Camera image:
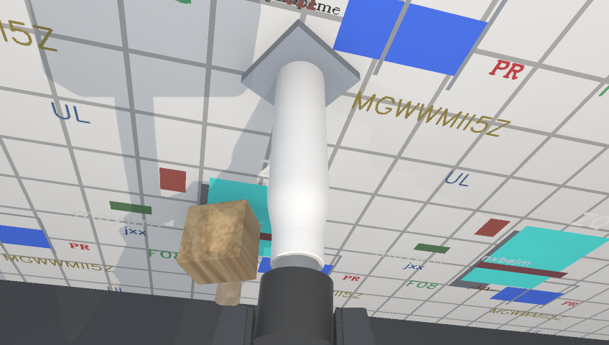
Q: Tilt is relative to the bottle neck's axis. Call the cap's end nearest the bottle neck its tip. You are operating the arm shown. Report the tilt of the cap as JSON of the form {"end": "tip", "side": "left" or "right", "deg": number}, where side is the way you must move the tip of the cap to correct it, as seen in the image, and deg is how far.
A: {"end": "tip", "side": "left", "deg": 3}
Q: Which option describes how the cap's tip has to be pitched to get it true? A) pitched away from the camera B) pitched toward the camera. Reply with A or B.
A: A
